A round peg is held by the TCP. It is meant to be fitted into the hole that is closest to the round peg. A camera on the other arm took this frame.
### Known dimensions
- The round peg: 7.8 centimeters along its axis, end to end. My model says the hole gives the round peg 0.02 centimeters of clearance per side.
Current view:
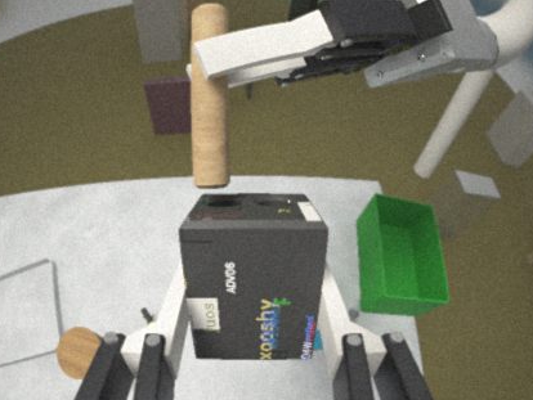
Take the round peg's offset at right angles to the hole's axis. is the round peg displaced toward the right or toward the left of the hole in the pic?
toward the left

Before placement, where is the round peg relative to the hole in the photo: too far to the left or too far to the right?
It's too far to the left.

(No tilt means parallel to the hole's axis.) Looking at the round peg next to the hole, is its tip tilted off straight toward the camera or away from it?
Its tip is tilted off toward the camera.
